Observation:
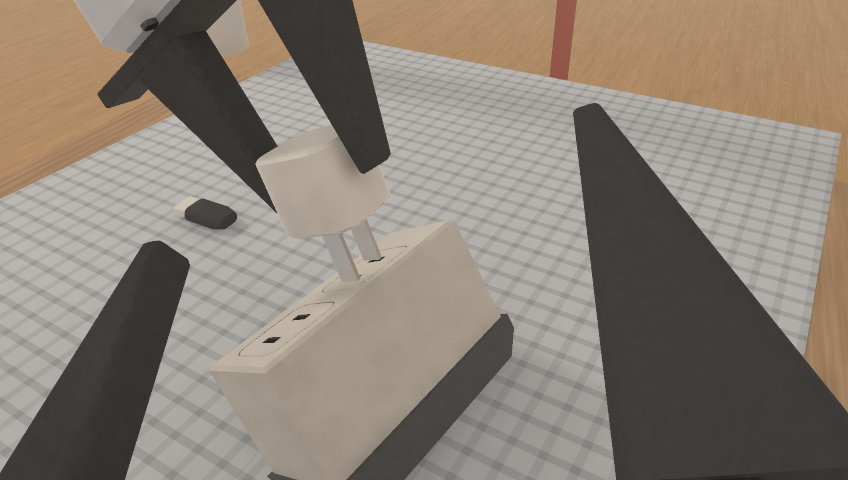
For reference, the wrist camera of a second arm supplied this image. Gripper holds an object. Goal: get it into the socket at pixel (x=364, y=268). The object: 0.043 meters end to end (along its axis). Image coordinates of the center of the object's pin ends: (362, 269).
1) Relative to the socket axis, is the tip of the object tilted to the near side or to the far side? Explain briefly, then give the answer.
If it were straight, the object would be seen about 76° from end-on
It's seen about 68° from end-on
Its back end leans 76 - 68 = 8° to the near side, so its tip points to the far side
Answer: Far side
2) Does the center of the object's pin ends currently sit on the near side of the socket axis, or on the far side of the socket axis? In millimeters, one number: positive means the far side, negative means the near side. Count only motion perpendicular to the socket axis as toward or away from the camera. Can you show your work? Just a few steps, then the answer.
Tip at (362, 269), socket at (364, 268)
Gap along the axis ≈ 6.6 mm
Pushed straight in, it lands at (372, 288)
Its miss has a component of 20.6 px to the near side
Scale that way ≈ 0.76 px/mm
Offset = 20.6 / 0.76 = 27.1 mm
Answer: -27.1
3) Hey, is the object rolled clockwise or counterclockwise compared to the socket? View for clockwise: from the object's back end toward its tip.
Counterclockwise
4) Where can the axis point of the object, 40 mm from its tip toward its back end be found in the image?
(313, 150)
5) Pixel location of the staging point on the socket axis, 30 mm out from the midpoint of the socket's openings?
(324, 193)
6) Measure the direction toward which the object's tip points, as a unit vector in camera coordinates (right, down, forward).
[0.32, 0.87, 0.37]
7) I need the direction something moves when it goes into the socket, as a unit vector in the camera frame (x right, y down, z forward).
[0.44, 0.87, 0.24]
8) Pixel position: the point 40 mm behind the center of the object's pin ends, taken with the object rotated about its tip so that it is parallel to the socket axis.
(300, 153)
